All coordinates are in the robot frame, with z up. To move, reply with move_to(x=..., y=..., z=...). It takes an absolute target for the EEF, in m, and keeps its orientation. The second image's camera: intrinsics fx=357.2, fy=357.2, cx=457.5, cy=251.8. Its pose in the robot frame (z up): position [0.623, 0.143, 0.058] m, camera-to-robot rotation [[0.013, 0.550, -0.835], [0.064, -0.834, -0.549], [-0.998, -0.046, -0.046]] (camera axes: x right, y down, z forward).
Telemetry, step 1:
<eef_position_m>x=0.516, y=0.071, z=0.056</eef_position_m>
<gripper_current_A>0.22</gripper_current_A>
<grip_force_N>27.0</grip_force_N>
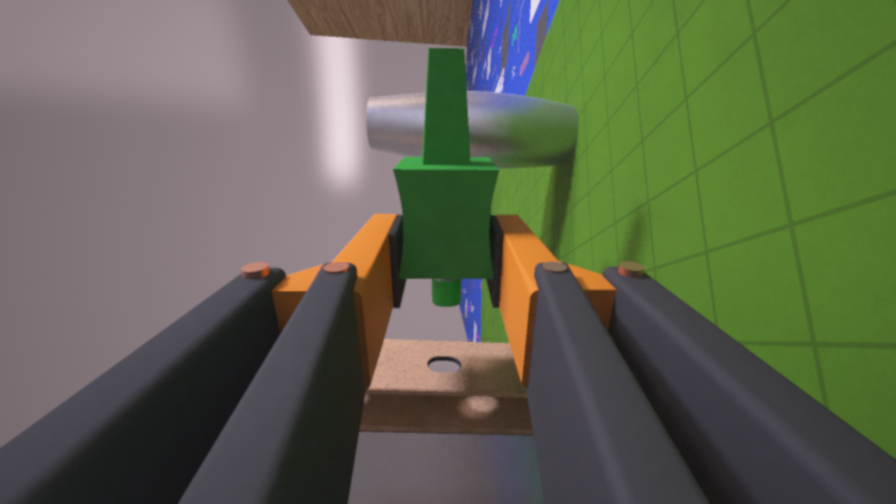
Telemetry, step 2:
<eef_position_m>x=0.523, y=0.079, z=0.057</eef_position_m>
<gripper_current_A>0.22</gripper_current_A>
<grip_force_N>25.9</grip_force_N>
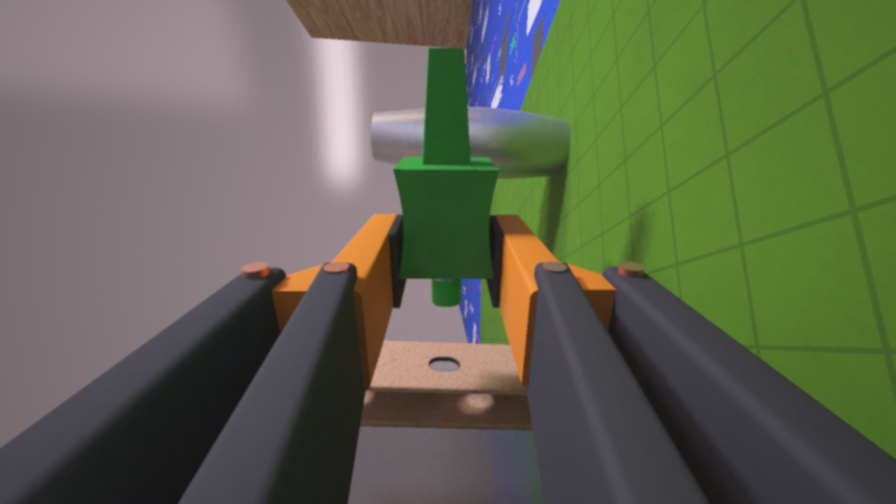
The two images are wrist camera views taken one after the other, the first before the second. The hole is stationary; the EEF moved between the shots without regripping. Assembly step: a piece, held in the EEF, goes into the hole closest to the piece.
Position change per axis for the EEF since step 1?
x=0.007, y=0.008, z=0.001
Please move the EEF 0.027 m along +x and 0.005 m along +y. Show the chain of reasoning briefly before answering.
Now at x=0.523, y=0.079, z=0.057
Move by x=0.027, y=0.005, z=0.000
x: 0.523 + 0.027 = 0.550
y: 0.079 + 0.005 = 0.084
z: 0.057 + 0.000 = 0.057
=> move_to(x=0.550, y=0.084, z=0.057)
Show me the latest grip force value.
25.9 N
